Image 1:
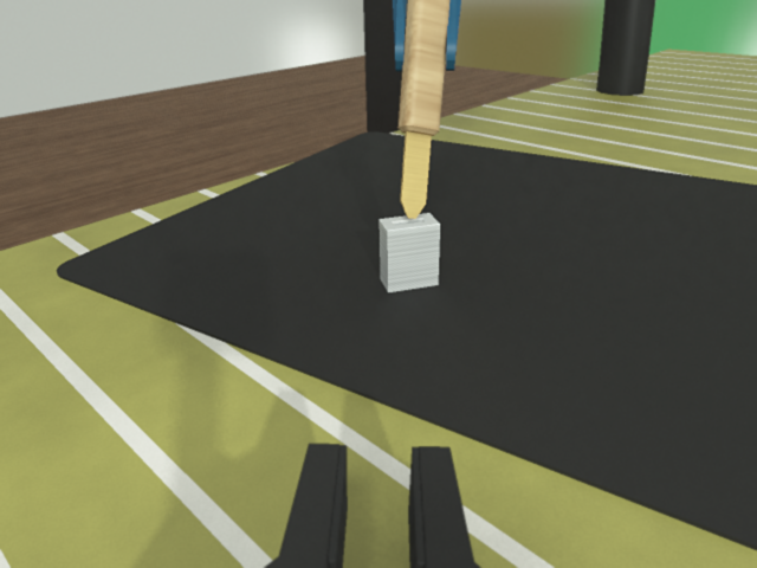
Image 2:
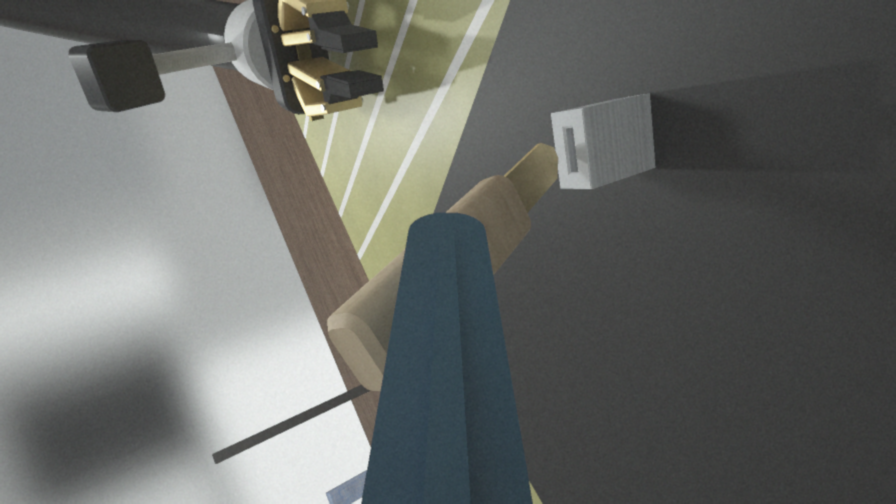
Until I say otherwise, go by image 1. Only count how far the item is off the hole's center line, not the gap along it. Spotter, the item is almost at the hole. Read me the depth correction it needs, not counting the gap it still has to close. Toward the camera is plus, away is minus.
-4.0 mm
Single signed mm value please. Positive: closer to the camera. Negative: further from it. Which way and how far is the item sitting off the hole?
4.0
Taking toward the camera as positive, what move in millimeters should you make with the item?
-4.0 mm
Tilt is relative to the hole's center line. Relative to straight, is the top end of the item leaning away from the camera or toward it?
It leans 26 degrees away from the camera.
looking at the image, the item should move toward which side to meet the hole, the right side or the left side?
the left side
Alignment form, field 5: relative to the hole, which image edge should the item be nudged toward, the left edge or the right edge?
Left edge
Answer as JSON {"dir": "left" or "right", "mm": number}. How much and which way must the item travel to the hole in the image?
{"dir": "left", "mm": 1.2}
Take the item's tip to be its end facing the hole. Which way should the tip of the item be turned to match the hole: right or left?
Right
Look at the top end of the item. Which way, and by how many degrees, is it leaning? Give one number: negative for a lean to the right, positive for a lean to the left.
-4°
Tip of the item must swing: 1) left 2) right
2
